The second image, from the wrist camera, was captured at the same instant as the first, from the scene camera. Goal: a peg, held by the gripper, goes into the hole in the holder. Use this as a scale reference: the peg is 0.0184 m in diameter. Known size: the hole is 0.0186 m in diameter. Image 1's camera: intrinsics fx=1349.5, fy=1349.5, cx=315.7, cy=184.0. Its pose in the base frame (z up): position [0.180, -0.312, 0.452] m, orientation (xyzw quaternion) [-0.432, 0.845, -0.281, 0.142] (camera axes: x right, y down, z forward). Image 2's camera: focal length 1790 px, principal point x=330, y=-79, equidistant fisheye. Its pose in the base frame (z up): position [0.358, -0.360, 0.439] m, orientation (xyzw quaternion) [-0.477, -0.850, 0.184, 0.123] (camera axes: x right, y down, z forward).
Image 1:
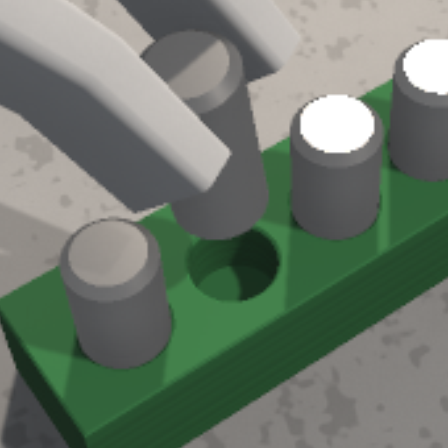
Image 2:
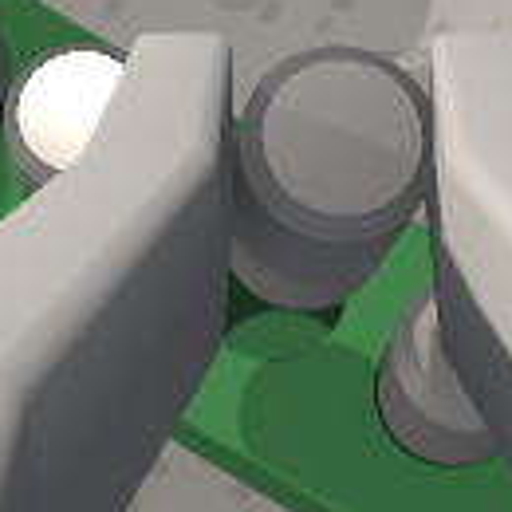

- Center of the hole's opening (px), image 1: x=233, y=261
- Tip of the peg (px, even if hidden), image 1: x=221, y=204
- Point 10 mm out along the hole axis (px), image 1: x=230, y=233
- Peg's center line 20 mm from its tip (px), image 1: x=205, y=141
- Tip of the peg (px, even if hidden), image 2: x=302, y=231
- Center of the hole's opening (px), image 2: x=274, y=284
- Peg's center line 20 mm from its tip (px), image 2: x=319, y=190
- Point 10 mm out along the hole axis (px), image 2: x=274, y=263
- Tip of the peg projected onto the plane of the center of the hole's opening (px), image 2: x=298, y=282
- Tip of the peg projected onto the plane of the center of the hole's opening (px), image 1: x=227, y=273
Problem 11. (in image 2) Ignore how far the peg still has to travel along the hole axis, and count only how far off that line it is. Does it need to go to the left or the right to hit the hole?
left
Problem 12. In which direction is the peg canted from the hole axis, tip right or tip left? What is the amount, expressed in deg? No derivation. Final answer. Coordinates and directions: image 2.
4° left
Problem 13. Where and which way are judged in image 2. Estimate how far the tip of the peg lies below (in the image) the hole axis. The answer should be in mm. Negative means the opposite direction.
-0.2
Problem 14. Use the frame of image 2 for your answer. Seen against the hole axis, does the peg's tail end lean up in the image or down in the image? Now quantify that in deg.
4° down
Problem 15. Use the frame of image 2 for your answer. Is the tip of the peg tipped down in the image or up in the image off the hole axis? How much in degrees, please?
4° up
